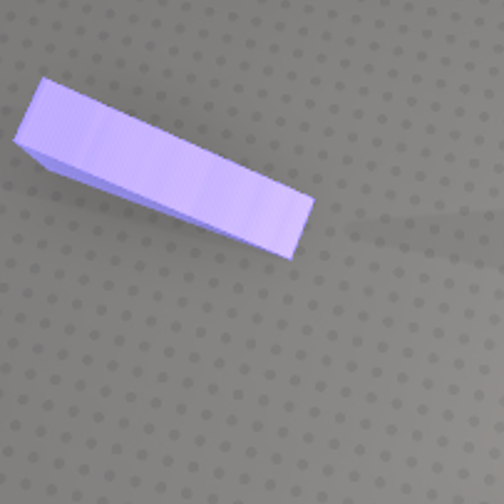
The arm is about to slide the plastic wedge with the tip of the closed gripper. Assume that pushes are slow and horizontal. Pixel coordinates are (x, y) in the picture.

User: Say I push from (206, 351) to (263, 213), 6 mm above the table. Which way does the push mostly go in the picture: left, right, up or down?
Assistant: up

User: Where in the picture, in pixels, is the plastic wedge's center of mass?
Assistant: (138, 163)

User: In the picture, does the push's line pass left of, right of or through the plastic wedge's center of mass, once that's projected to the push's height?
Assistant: Right of it

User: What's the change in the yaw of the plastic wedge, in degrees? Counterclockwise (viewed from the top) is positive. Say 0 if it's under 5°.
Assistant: 20
